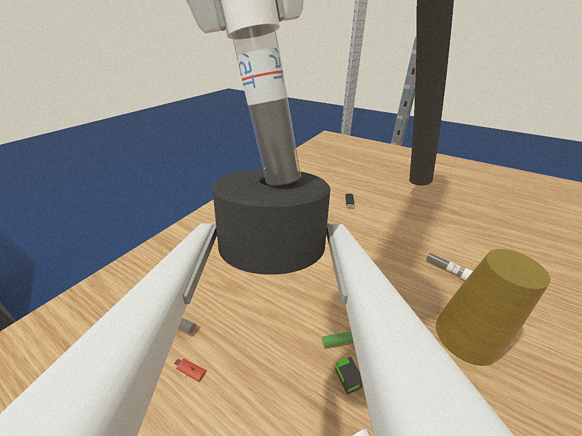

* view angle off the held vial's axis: 73°
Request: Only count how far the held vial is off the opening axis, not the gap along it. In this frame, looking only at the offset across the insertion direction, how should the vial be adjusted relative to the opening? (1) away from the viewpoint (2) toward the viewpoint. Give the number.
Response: 1
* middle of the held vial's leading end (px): (283, 180)
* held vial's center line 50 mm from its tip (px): (255, 41)
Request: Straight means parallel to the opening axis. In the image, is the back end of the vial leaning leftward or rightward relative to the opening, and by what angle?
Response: Leftward, 12°
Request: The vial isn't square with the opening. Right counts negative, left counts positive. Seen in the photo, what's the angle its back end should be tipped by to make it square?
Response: -12°
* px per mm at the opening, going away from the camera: 0.6
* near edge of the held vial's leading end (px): (284, 185)
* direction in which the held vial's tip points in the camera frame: [0.18, 0.89, 0.42]
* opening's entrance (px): (278, 180)
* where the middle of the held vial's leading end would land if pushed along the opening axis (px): (283, 184)
